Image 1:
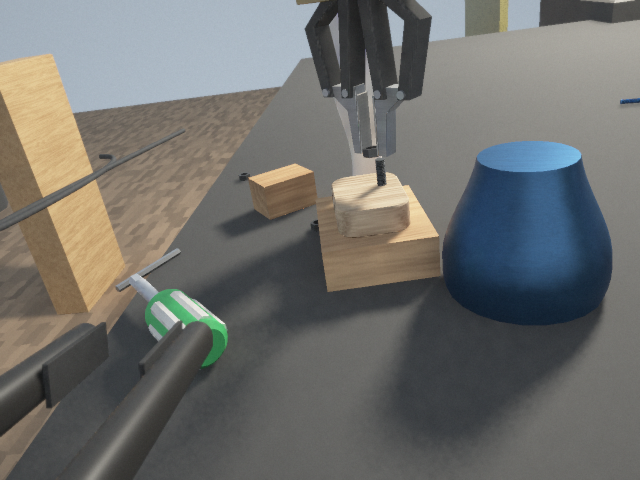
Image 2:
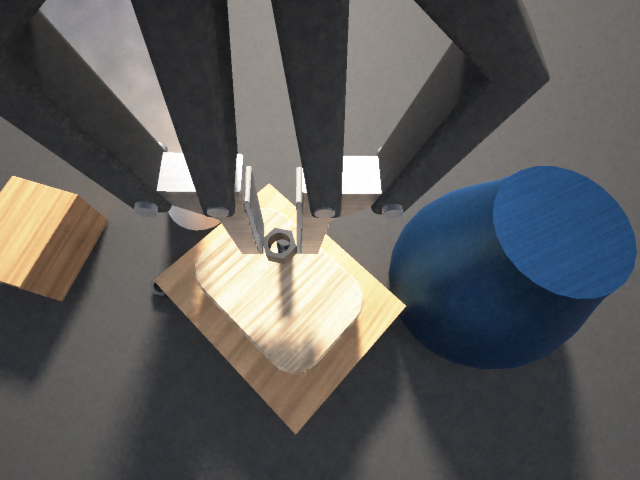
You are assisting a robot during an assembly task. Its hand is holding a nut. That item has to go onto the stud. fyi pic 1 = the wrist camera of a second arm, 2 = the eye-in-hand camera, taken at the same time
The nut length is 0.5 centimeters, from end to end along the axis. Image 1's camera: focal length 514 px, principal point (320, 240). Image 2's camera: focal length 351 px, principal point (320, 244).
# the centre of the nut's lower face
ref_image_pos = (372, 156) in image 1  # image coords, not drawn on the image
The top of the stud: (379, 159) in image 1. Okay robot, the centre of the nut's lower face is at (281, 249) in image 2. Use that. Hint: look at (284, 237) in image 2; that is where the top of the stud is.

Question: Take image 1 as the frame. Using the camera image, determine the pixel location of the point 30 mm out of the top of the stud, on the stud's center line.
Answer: (375, 109)
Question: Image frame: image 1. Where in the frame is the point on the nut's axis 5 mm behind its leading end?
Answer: (371, 147)
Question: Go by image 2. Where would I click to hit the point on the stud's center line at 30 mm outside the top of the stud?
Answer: (280, 193)
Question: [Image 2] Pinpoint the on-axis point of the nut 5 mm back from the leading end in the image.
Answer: (279, 242)
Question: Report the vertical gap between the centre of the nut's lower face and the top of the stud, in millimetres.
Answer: 4 mm
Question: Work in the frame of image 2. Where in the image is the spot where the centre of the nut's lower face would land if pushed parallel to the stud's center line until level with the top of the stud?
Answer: (281, 253)
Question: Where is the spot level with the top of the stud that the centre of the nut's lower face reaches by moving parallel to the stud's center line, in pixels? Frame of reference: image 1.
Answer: (373, 161)
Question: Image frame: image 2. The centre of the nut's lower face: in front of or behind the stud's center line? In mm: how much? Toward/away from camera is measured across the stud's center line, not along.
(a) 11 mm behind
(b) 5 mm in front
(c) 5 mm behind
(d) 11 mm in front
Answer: b
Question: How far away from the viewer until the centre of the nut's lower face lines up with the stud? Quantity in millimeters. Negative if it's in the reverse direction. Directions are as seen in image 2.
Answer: +5
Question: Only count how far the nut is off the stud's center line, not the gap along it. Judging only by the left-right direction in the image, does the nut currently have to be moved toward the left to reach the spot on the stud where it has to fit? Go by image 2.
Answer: No
